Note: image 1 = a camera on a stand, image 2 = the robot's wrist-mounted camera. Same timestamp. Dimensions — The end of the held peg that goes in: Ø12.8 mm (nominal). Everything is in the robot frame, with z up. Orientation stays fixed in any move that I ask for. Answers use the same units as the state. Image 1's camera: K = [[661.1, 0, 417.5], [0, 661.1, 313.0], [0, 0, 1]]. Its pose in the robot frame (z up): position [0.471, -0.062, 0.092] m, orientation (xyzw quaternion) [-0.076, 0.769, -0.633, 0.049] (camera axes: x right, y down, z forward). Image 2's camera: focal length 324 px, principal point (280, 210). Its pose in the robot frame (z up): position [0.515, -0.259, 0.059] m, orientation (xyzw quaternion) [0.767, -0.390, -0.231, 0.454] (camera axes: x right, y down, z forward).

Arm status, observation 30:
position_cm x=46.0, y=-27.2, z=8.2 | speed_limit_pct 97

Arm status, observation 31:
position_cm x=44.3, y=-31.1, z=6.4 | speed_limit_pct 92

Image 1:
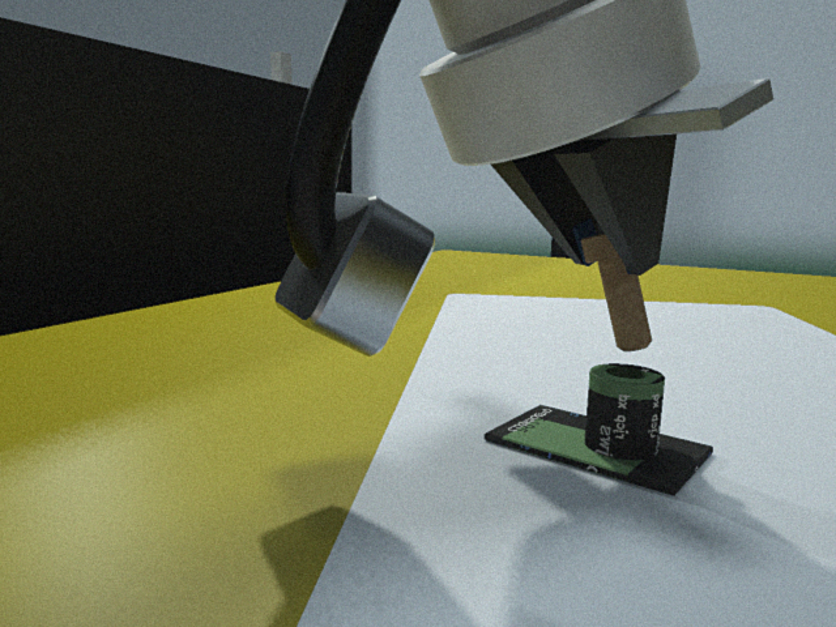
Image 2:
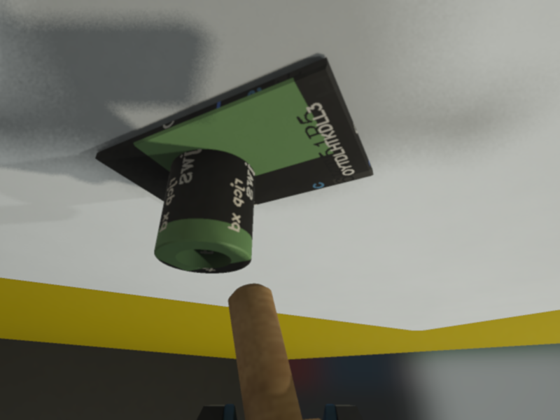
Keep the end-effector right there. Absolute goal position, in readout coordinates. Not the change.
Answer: x=44.3, y=-31.1, z=6.4
